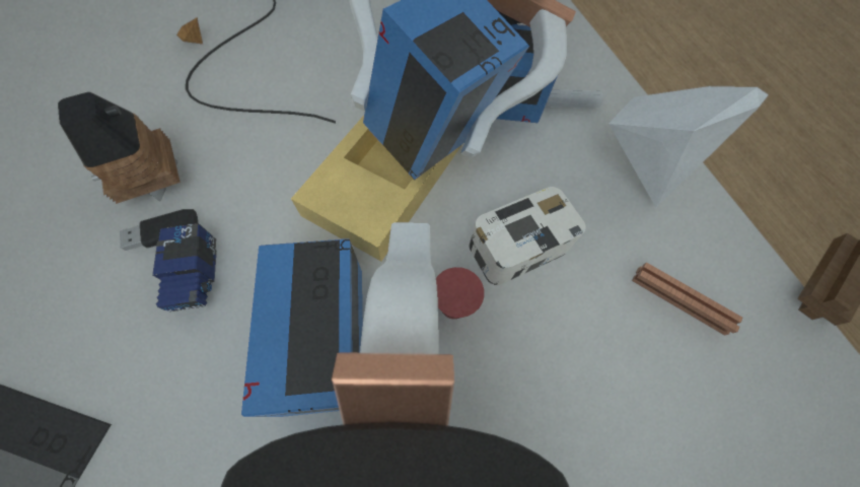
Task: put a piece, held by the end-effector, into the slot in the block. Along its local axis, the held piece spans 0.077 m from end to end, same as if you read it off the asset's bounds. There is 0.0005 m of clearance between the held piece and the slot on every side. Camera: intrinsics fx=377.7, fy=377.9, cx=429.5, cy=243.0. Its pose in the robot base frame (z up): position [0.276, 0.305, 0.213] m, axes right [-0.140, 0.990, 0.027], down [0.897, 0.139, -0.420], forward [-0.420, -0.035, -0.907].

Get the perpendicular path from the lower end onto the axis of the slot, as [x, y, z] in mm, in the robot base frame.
[-1.2, -14.8, 0.0]

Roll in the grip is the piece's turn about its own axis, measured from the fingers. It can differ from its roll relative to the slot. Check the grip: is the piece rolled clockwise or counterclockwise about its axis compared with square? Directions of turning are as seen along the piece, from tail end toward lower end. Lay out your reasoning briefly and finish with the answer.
Across its lower end, its midline runs from [392, 106] to [439, 159]
Square in the fingers, that would run from [382, 118] to [448, 147]
So it's rolled about 29° clockwise
Answer: clockwise

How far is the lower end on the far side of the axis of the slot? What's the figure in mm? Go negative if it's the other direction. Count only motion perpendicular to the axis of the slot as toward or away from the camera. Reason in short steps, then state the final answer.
Lower end at [415, 133], slot at [393, 148]
Gap along the axis ≈ 17.9 mm
Pushed straight in, it lands at [416, 152]
Its miss has a component of 5.4 px to the near side
Scale that way ≈ 1.27 px/mm
Offset = 5.4 / 1.27 = 4.3 mm
Answer: -4.3

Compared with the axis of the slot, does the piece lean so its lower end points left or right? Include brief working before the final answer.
Lower end at [415, 133]
50 mm back along its center line: [440, 73]
If it were straight, that would be at [415, 59]
The difference has a component of 24.7 px right
At about 2.14 px/mm, that's 24.7 / 2.14 = 11.5 mm
Its tail end leans asin(11.5 / 50) = 13° that way, so its lower end points left
Answer: left

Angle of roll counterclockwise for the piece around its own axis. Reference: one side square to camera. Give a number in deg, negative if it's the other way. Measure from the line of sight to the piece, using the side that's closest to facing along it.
-28

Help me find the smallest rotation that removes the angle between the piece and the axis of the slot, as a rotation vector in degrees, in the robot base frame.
[15, -5, 0]

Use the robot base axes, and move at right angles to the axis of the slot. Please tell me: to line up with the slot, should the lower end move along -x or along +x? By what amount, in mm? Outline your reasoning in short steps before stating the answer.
Move right ≈ -14.2 mm, along [-0.21, 0.98, 0.00]
Move to the far side ≈ 4.3 mm, along [-0.98, -0.21, 0.00]
x: -14.2 × -0.21 + 4.3 × -0.98 = -1.2 mm
Answer: 1.2 mm -x

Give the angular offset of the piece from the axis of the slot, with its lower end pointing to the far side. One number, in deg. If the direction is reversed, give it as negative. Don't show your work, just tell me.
9

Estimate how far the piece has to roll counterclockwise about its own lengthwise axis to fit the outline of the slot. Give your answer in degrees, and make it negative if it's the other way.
15

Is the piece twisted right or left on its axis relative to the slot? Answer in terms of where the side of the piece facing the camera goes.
left

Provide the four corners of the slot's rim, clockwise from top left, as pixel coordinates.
[382, 111], [441, 138], [404, 189], [343, 157]

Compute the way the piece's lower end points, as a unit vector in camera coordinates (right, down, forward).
[-0.27, 0.29, 0.92]
